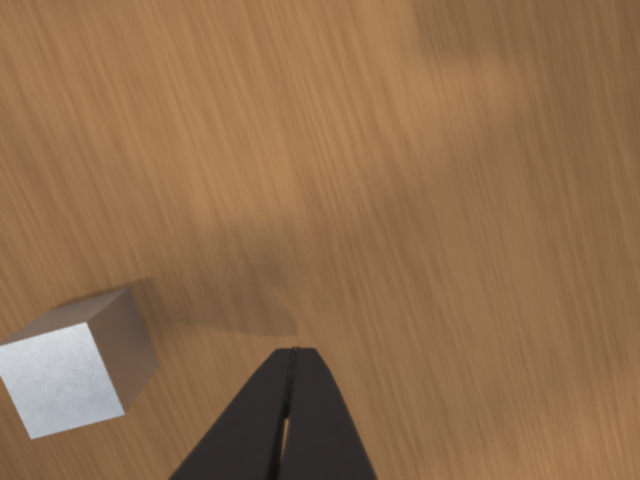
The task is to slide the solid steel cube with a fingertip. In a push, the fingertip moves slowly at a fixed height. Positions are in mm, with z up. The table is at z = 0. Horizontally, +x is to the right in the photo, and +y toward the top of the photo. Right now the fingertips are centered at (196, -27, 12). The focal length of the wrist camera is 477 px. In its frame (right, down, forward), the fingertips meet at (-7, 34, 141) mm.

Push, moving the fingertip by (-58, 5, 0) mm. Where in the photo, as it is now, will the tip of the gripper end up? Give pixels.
(100, 337)

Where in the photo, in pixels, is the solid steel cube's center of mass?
(83, 358)

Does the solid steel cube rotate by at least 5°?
Yes.

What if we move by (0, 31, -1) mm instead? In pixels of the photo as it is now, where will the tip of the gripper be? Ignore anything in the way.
(295, 251)

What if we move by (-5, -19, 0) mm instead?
(279, 410)
